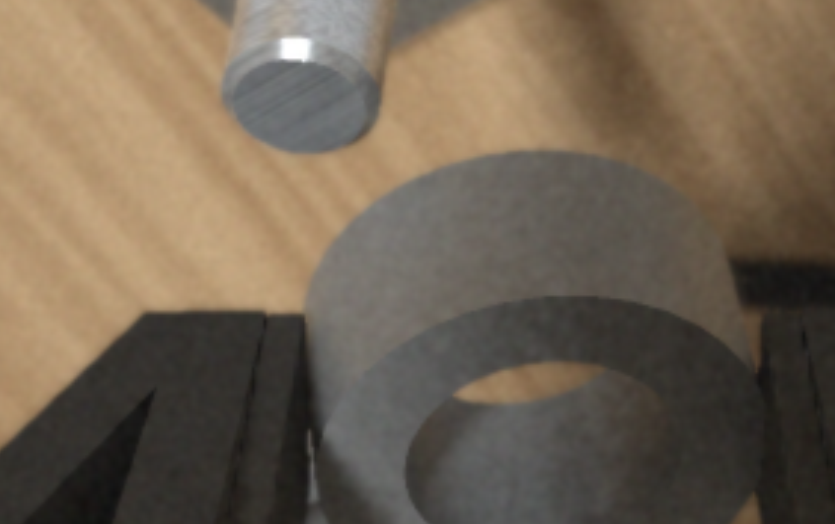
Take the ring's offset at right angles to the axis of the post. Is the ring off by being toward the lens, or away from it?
Away from the lens, 8 mm.

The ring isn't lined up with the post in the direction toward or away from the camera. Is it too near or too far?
Too far

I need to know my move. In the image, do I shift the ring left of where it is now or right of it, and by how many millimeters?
Left of it, 10 mm

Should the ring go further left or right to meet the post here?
left

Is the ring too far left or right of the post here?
right

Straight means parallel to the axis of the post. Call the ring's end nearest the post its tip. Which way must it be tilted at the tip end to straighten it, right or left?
right

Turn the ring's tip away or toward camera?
toward

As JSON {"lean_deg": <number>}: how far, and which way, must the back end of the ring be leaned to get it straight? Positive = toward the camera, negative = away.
{"lean_deg": -6.0}
